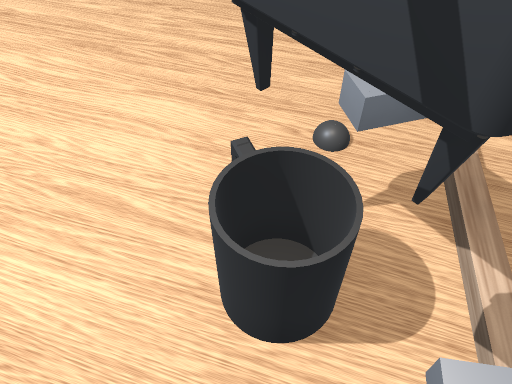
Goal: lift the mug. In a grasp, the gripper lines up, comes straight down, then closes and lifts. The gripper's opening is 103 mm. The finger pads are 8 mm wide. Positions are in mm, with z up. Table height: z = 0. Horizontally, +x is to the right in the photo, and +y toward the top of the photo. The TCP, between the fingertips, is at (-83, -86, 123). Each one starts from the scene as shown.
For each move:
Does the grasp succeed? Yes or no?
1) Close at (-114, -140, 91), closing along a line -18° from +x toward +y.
No
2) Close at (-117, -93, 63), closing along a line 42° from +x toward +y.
Yes
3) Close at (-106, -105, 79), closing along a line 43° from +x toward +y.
Yes
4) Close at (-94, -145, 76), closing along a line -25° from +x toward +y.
No
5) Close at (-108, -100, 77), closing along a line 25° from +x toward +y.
Yes
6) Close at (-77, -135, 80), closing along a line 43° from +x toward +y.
No
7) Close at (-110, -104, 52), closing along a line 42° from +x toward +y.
Yes
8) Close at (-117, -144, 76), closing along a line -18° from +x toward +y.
No
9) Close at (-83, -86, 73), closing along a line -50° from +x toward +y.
No
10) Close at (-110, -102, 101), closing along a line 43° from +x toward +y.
No
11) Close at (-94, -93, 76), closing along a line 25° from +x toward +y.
No
